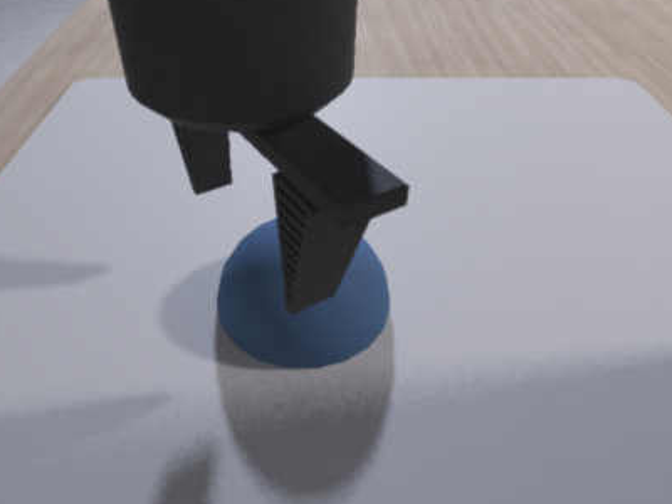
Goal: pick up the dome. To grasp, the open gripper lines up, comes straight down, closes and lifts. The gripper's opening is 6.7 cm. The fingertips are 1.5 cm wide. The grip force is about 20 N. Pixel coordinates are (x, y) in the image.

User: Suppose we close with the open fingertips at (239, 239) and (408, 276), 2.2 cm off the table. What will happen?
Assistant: It slips out of the fingers as they lift.
